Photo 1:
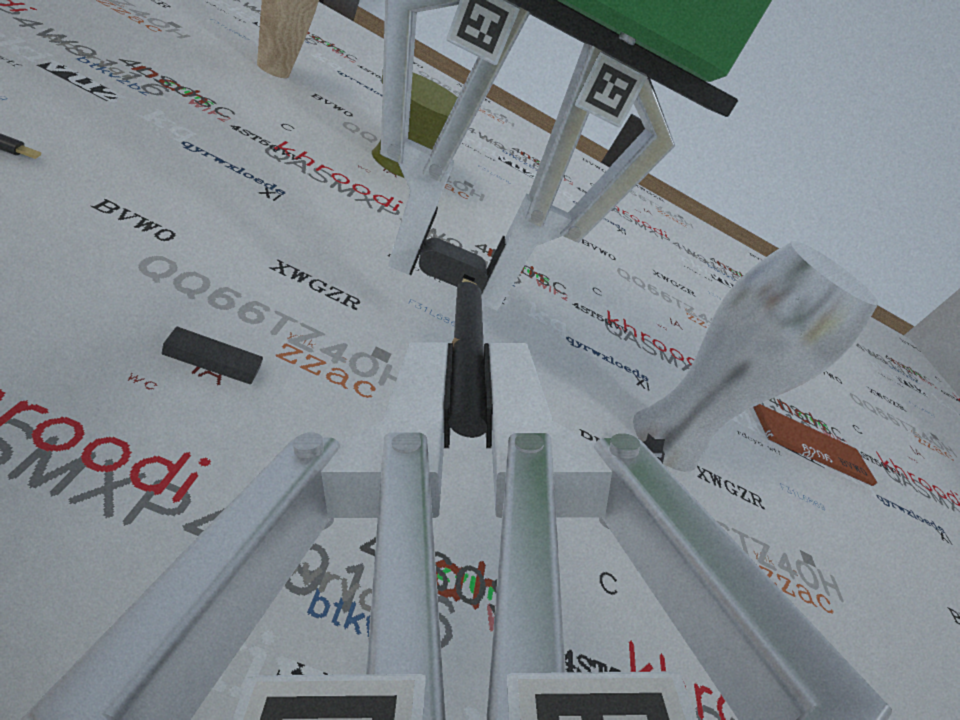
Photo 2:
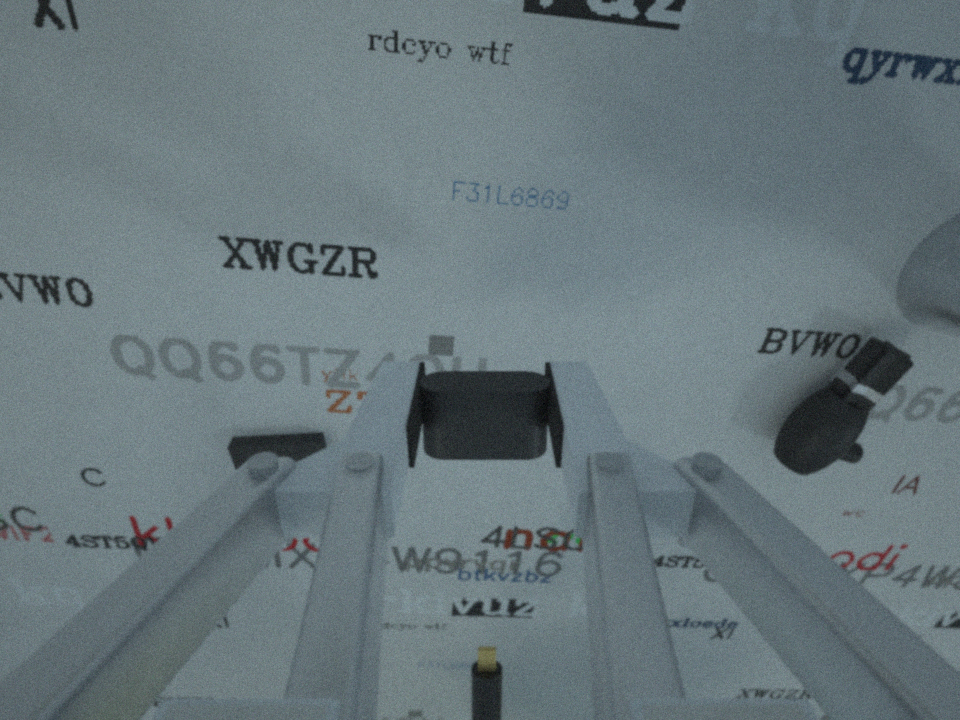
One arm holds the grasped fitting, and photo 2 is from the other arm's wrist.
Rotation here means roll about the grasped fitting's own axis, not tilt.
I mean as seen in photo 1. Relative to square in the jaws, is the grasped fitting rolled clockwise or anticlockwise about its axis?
clockwise

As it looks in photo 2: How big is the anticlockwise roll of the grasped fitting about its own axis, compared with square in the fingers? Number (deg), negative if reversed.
23.0
